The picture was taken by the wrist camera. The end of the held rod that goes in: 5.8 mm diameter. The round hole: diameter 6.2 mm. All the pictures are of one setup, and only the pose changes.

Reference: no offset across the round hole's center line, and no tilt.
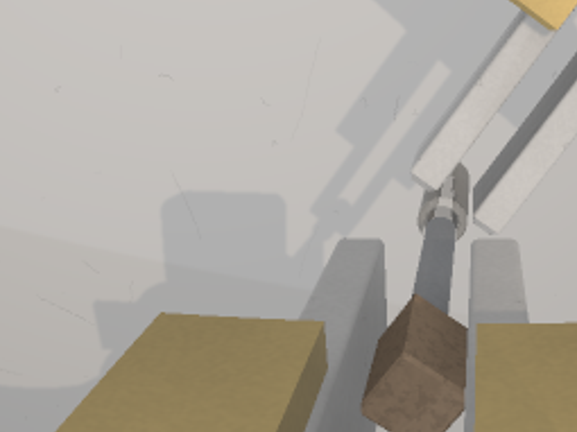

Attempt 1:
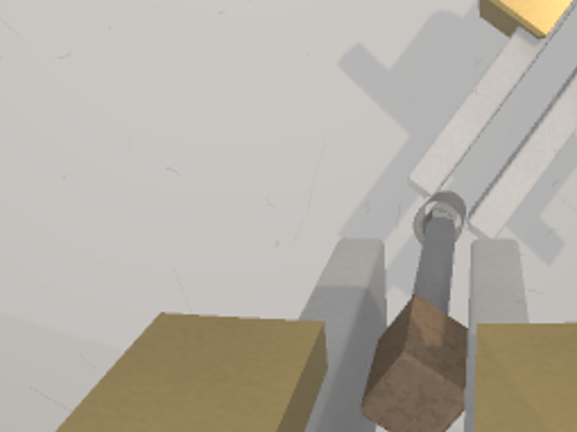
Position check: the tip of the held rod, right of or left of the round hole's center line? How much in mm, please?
1.2 mm right
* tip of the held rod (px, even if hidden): (441,230)
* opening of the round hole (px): (437,226)
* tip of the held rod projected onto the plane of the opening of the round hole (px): (443,225)

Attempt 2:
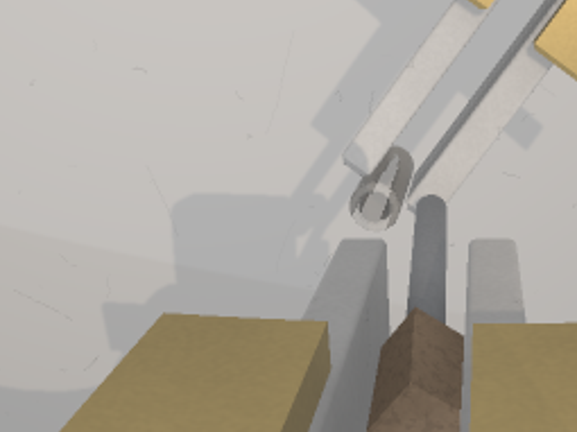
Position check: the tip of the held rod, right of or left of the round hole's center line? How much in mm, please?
10.3 mm right
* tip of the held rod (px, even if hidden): (431,207)
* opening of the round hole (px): (374,207)
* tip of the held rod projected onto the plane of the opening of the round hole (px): (431,205)

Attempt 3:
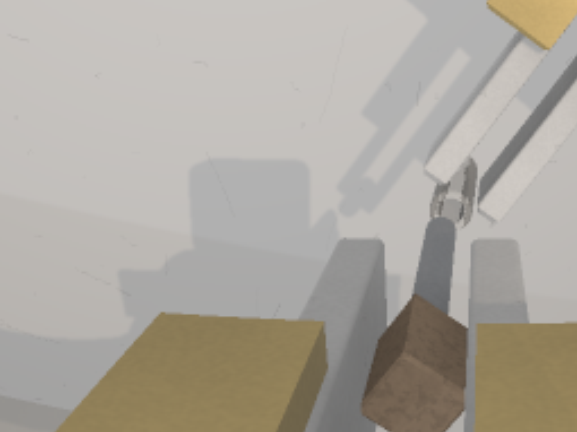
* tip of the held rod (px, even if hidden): (441,230)
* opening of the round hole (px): (450,211)
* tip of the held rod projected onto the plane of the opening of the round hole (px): (451,183)

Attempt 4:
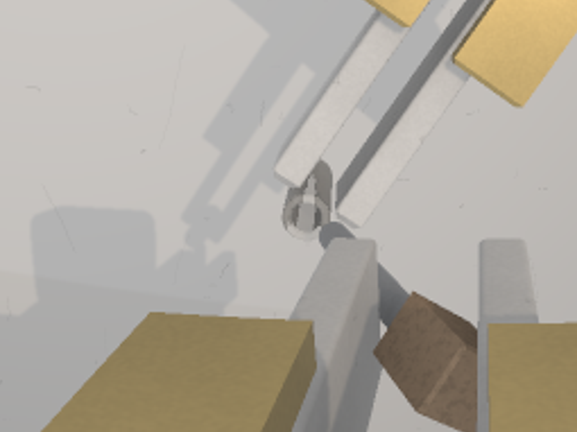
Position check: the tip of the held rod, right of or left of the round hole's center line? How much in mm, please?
5.5 mm right
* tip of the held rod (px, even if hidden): (332,235)
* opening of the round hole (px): (306,218)
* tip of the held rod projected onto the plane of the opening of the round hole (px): (333,219)

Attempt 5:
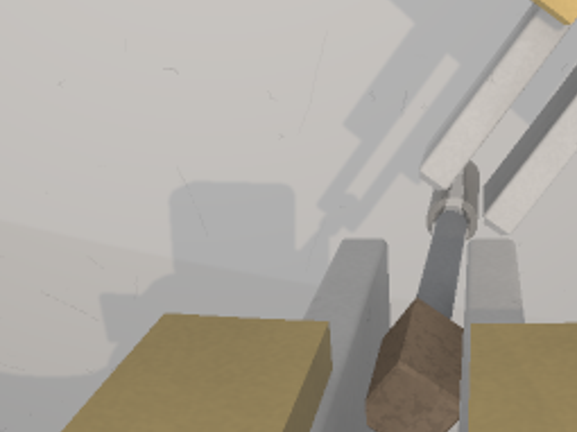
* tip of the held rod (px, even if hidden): (451,223)
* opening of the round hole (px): (451,222)
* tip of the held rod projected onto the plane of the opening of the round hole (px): (451,223)

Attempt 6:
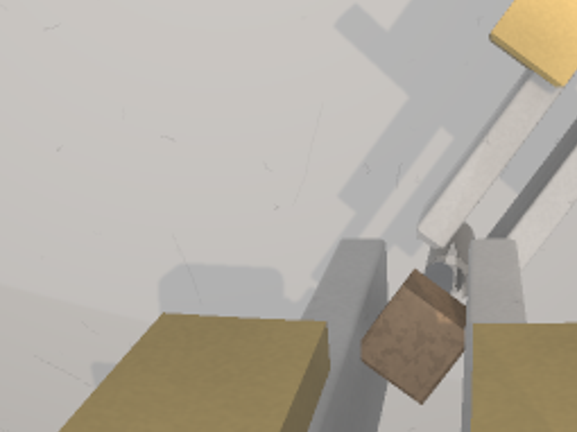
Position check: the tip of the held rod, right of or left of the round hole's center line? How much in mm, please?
1.8 mm left
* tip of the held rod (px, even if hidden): (439,276)
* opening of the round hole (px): (448,280)
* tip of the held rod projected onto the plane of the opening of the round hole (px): (439,273)

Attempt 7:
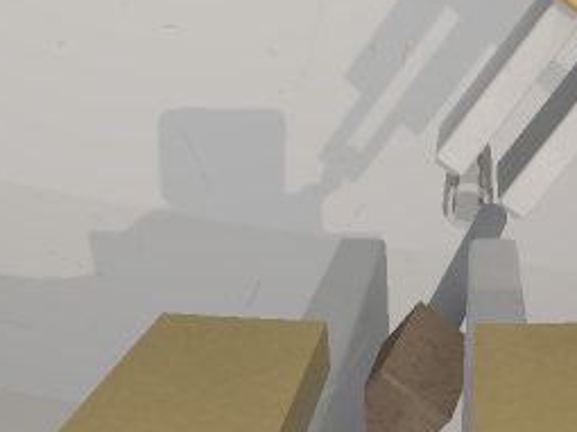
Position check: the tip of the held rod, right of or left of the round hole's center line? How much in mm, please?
4.8 mm right
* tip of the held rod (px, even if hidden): (492,216)
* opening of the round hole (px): (467,207)
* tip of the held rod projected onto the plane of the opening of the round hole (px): (492,207)
